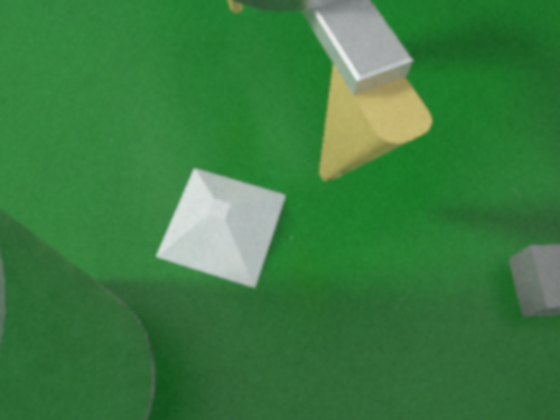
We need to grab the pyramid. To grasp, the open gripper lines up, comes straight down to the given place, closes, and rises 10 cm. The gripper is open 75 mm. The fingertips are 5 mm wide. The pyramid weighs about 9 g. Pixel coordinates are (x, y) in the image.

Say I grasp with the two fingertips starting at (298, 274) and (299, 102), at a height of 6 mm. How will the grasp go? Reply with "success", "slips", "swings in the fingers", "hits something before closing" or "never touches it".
never touches it
